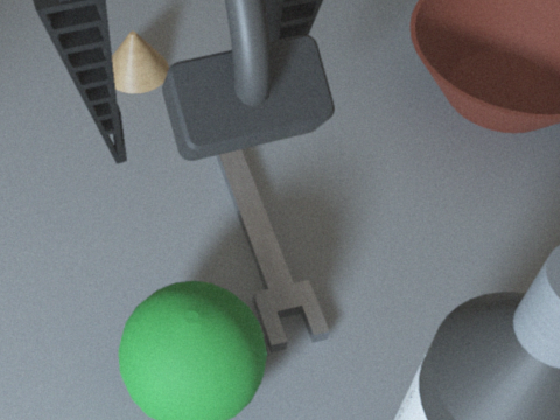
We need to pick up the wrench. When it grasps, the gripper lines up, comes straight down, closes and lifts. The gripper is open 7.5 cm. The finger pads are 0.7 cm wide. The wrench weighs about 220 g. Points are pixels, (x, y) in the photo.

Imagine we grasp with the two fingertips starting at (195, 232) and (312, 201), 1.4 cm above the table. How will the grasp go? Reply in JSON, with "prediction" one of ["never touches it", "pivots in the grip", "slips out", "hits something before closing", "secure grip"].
{"prediction": "never touches it"}
